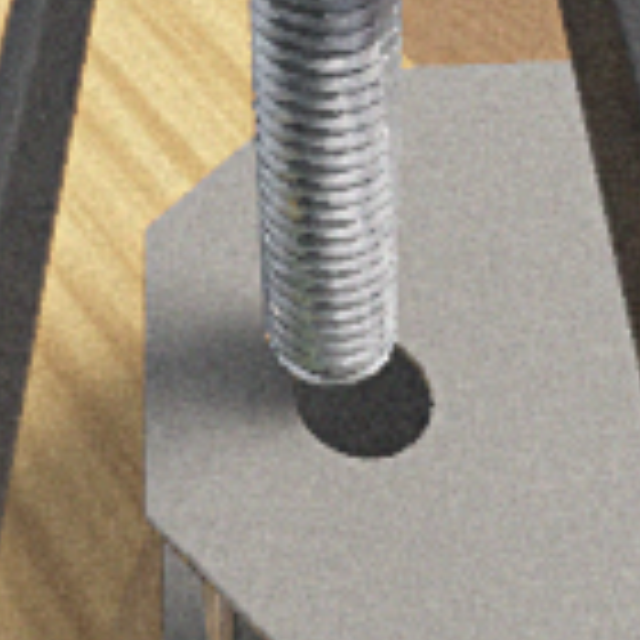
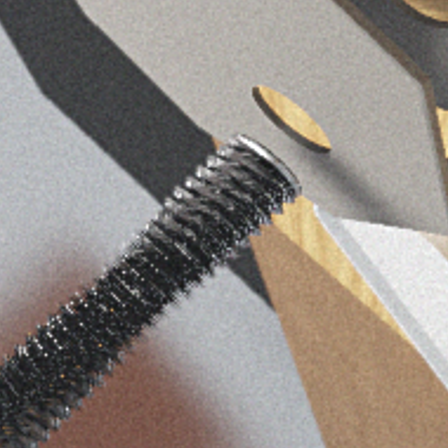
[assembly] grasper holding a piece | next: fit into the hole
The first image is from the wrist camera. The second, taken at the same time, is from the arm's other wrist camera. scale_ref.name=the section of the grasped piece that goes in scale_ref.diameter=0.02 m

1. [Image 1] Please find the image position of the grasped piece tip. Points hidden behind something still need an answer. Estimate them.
[329, 329]
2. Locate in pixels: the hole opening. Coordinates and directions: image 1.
[362, 393]
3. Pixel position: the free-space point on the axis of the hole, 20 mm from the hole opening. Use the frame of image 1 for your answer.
[362, 305]
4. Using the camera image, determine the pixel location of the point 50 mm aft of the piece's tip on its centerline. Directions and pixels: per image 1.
[325, 85]
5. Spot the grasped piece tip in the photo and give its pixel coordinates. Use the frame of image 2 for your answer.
[268, 162]
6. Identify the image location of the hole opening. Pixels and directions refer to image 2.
[289, 119]
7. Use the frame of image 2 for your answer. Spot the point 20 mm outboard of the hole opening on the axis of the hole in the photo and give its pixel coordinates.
[223, 183]
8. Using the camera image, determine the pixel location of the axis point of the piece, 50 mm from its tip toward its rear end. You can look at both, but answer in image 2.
[106, 319]
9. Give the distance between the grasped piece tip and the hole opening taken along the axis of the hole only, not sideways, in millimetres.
8.9 mm
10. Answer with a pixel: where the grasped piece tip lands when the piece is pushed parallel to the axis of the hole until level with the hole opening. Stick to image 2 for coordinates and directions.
[296, 135]
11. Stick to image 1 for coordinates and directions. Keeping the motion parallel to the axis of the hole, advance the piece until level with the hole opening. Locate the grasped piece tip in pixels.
[329, 367]
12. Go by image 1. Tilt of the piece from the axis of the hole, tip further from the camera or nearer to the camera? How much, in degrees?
0°
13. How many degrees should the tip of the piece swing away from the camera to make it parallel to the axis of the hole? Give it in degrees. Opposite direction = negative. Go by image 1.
0
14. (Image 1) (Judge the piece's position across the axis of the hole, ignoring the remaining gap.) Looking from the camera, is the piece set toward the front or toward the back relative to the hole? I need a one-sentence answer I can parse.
It is set toward the back.
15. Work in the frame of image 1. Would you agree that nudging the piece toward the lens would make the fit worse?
No
